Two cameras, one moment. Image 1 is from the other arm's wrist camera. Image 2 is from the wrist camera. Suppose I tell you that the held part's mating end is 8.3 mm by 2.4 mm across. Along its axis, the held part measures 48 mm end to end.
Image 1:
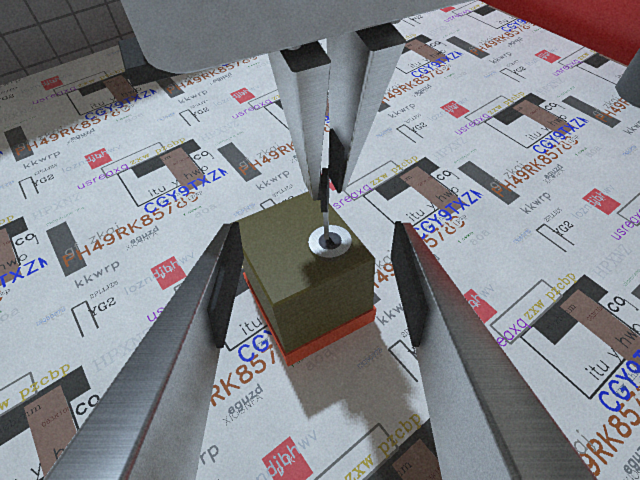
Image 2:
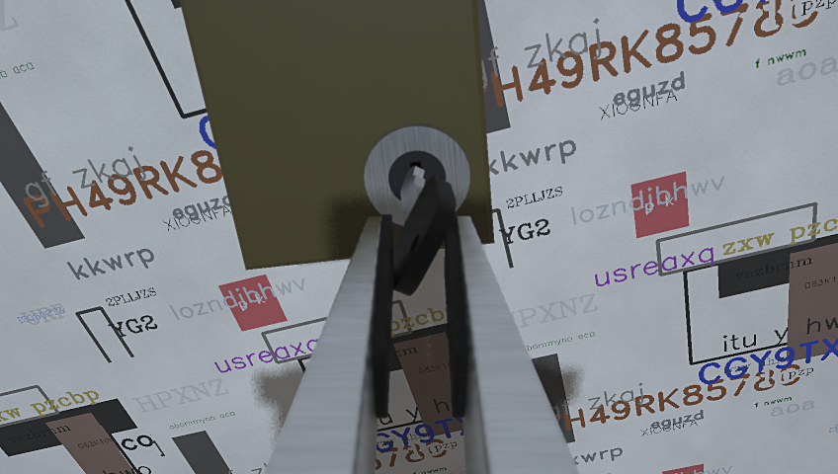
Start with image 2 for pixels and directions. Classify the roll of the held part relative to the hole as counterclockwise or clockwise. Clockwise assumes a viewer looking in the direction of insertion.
clockwise
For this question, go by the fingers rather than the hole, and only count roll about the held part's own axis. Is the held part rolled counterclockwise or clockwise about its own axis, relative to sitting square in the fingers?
clockwise
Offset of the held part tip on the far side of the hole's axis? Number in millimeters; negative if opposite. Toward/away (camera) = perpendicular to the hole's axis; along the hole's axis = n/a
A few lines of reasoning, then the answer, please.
Image 2: tip at (412, 174), hole at (417, 178)
Image 1: tip at (326, 237), hole at (330, 240)
Let g be the gap along the axis, d the offset away from image 2's camera, and s the offset to the right in image 2
s ≈ -1.3 mm
In image 2 it looks -1.0 mm out along the axis: 0.31 g + 0.95 d + 0.01 s = -1.0
In image 1 it looks 1.9 mm out along the axis: 0.66 g - 0.7 d + 0.26 s = 1.9
Solving: g = 1.7 mm, d = -1.6 mm
So: -1.6
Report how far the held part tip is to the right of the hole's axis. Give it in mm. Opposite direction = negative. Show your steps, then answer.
Tip at (412, 174), hole at (417, 178)
Gap along the axis ≈ 1.6 mm
Pushed straight in, it lands at (411, 172)
Its miss has a component of 5.1 px left
Scale that way ≈ 4.05 px/mm
Offset = 5.1 / 4.05 = 1.3 mm
So: -1.3
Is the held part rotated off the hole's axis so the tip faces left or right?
left
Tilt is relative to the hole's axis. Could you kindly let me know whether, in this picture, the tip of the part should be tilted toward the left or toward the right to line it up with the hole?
The tip should be tilted toward the right.
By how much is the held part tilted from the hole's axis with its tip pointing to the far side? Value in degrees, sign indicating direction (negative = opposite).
0
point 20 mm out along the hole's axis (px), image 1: (328, 217)
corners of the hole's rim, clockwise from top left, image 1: (324, 237), (328, 235), (335, 244), (331, 246)
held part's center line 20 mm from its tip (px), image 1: (326, 214)
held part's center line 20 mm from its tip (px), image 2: (416, 202)
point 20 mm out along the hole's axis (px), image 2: (418, 207)
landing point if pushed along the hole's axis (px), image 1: (327, 239)
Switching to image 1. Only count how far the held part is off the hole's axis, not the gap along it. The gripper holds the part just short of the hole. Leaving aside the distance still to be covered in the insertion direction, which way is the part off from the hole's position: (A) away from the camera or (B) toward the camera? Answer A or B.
A
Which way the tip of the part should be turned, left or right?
It should be turned to the right.
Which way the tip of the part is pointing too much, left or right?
It points too much to the left.
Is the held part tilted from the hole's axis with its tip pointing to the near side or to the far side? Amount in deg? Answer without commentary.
1° to the near side
